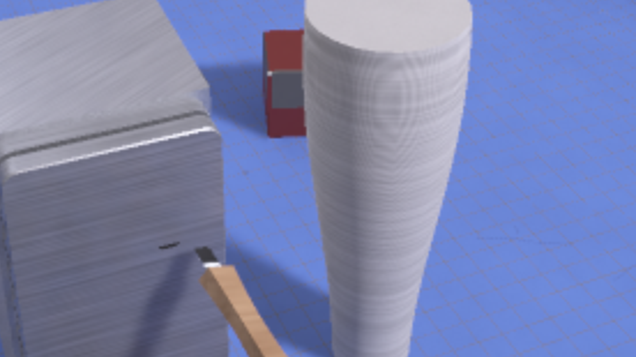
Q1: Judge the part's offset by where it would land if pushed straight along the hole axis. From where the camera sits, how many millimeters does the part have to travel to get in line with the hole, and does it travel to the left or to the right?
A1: 6.4 mm, to the left

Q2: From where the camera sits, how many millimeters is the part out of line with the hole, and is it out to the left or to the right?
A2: 6.4 mm, to the right

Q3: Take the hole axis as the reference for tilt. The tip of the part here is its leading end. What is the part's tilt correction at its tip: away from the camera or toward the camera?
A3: The tip needs 19° away from the camera.

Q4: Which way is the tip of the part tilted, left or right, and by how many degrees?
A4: Left, 5 degrees

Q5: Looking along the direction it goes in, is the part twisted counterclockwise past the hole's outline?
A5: No.

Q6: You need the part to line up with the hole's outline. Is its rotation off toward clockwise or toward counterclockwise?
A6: It's off toward clockwise.
